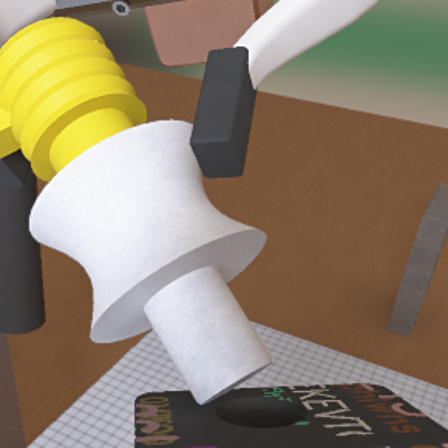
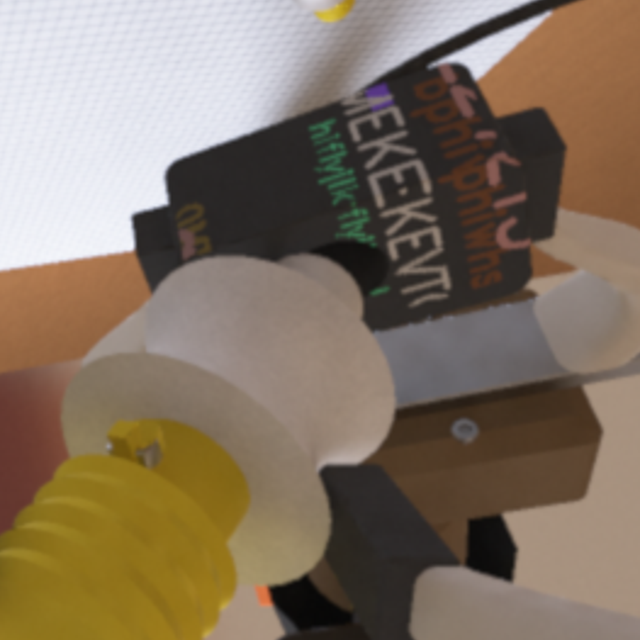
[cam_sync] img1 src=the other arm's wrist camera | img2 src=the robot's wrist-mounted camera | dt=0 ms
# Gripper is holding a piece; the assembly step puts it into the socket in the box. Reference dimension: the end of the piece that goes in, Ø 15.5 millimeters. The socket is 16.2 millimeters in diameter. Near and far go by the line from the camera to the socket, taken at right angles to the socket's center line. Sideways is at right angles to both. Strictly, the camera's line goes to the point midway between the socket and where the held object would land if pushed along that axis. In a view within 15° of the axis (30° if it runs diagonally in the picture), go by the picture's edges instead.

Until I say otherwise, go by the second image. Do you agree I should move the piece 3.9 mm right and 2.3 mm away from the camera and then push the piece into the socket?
No. Swing the piece's back end 28° right and 24° away from the camera, pivoting on its leading end. Then make that move, and guide it straight in.
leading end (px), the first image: (236, 383)
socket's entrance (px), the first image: (260, 411)
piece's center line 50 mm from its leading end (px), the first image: (101, 159)
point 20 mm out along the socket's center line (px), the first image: (261, 299)
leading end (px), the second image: (313, 296)
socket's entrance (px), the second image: (335, 276)
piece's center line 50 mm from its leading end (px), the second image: (156, 513)
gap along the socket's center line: 4.5 mm
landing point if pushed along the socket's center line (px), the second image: (307, 274)
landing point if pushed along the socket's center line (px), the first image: (236, 407)
